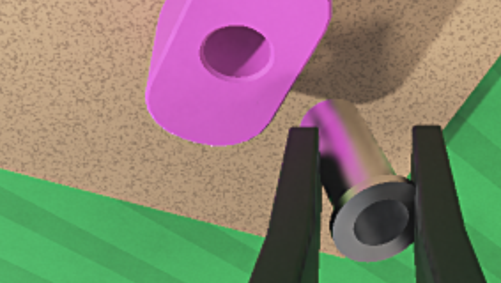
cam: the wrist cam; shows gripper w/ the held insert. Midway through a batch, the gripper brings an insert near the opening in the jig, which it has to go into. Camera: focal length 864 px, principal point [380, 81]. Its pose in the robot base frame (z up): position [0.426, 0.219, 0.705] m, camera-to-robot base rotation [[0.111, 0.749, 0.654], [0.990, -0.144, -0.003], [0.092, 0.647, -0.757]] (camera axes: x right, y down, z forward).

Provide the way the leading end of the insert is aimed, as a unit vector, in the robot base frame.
[0.11, -0.26, -0.96]
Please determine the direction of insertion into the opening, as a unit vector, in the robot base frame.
[0.00, 0.00, -1.00]
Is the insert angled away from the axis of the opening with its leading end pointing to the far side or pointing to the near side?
Far side
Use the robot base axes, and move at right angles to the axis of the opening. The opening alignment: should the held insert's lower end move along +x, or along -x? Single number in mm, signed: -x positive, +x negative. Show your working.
Move right ≈ -18.5 mm, along [0.17, 0.98, 0.00]
Move to the far side ≈ -11.3 mm, along [0.98, -0.17, 0.00]
x: -18.5 × 0.17 + -11.3 × 0.98 = -14.2 mm
Answer: 14.2
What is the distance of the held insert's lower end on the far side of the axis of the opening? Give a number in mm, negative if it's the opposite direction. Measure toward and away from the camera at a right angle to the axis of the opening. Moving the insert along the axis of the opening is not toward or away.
11.3
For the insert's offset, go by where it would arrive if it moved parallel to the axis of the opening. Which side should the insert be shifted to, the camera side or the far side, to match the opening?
The camera side, 11.3 mm.
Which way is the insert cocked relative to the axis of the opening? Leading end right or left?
Left
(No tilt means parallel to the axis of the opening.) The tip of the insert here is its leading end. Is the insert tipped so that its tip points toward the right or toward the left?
Its tip points toward the left.
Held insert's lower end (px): [330, 126]
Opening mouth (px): [237, 54]
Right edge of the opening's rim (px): [270, 54]
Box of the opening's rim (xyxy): [203, 27, 270, 79]
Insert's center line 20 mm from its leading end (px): [361, 184]
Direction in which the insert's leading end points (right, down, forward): [-0.33, -0.50, 0.80]
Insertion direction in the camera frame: [-0.09, -0.65, 0.76]
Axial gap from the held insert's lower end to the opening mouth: 9.5 mm
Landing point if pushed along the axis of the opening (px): [328, 95]
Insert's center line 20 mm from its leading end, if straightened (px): [335, 200]
